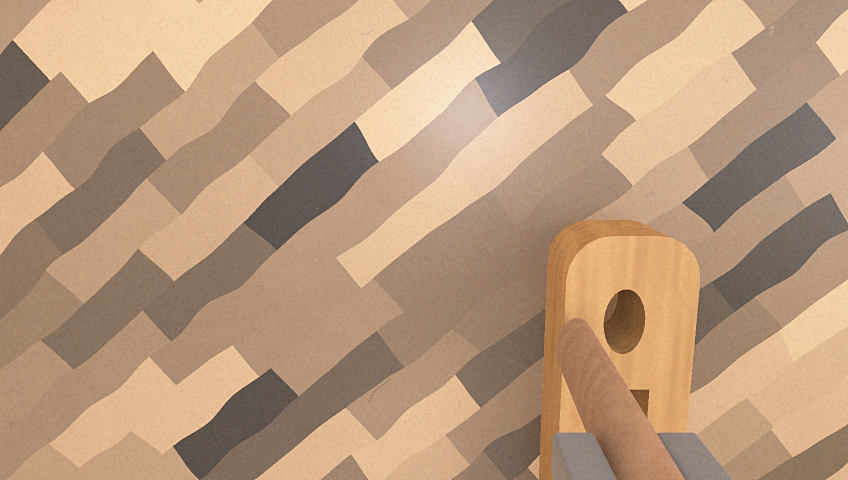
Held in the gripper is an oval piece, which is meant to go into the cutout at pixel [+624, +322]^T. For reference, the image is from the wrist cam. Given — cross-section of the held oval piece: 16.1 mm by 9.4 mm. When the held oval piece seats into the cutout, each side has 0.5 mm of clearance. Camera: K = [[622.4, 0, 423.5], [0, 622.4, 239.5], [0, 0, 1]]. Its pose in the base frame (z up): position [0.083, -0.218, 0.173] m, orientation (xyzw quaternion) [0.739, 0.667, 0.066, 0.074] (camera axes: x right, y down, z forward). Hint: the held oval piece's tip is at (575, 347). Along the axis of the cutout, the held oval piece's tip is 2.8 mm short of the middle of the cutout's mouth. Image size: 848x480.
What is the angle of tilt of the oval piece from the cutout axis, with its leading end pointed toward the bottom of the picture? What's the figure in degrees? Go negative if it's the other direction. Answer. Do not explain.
0
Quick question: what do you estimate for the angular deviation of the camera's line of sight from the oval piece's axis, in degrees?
24
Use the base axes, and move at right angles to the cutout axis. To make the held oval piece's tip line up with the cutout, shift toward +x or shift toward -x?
-x
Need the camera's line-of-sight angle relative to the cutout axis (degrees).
26
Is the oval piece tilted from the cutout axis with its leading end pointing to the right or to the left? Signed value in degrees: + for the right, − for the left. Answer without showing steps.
3
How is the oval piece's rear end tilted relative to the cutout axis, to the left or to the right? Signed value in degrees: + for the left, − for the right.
3
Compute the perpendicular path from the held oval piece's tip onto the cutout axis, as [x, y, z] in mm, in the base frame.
[-4.5, 13.3, 0.0]
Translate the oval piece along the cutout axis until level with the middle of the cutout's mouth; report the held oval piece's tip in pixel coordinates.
(572, 343)
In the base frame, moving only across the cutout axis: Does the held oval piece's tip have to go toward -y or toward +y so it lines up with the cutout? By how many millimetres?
13.3 mm +y
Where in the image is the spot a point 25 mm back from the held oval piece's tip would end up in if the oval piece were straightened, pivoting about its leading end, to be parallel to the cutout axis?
(603, 391)
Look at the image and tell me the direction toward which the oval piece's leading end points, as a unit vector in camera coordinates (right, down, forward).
[0.05, -0.20, 0.98]
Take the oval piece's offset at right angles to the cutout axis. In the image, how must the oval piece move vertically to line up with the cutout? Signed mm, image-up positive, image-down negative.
+5.8 mm
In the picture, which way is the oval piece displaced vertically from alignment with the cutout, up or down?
Down
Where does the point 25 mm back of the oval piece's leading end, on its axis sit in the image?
(597, 392)
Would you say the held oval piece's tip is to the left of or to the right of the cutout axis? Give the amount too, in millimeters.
12.7 mm left
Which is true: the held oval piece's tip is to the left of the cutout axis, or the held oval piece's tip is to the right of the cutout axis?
Left
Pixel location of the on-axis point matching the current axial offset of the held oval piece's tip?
(627, 325)
